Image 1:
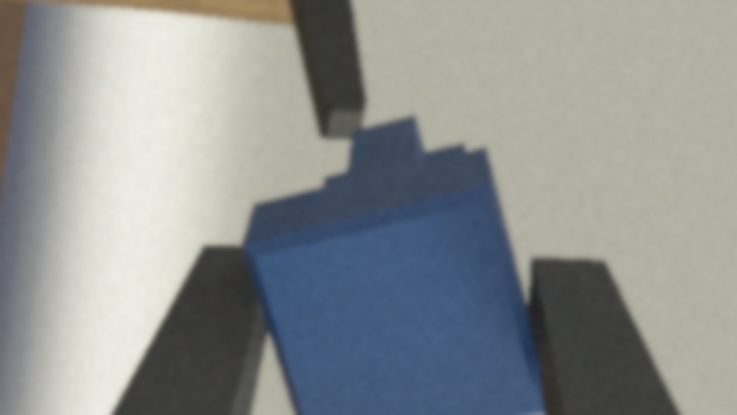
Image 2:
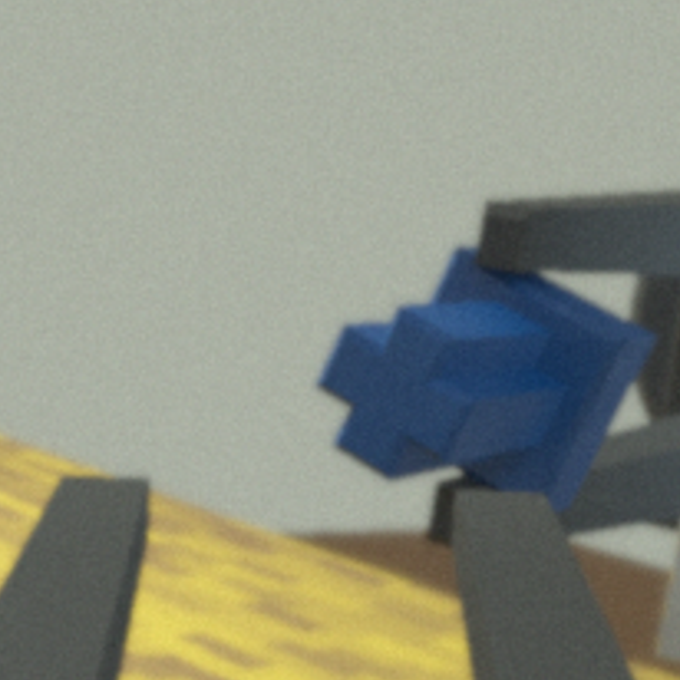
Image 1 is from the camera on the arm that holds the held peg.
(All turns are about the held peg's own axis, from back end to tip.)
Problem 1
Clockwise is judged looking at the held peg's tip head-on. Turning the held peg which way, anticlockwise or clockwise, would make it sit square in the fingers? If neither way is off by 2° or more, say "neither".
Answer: Anticlockwise
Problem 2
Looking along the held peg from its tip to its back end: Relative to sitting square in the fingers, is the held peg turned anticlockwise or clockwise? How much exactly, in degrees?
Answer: Clockwise, 17°
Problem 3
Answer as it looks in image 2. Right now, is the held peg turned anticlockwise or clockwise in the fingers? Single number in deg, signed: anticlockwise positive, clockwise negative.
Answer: -17
